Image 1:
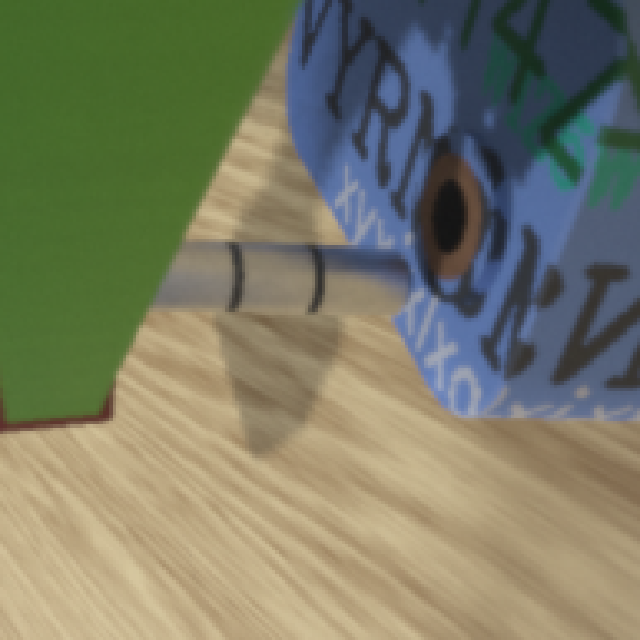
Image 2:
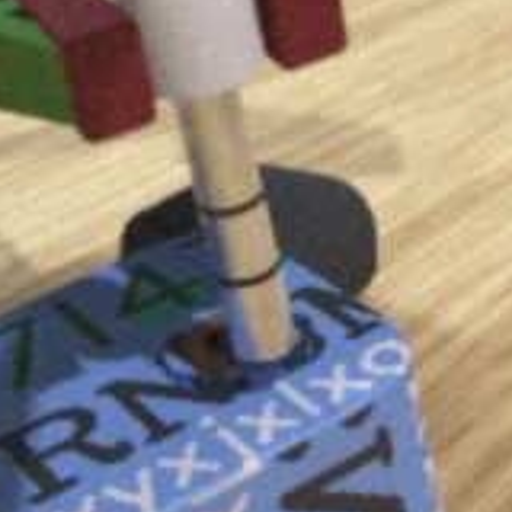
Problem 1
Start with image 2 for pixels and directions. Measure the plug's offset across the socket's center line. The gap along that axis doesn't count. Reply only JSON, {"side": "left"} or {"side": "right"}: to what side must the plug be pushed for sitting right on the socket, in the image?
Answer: {"side": "left"}

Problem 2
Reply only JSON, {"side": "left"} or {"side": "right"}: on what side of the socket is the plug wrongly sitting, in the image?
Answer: {"side": "right"}

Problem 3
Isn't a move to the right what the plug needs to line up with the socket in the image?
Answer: No

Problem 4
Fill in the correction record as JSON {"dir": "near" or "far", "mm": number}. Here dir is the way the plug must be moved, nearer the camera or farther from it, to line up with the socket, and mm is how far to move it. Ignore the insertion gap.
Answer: {"dir": "far", "mm": 7.7}

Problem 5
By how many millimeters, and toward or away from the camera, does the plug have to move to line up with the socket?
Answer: 7.7 mm away from the camera.

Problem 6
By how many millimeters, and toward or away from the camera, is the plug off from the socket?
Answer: 7.7 mm toward the camera.
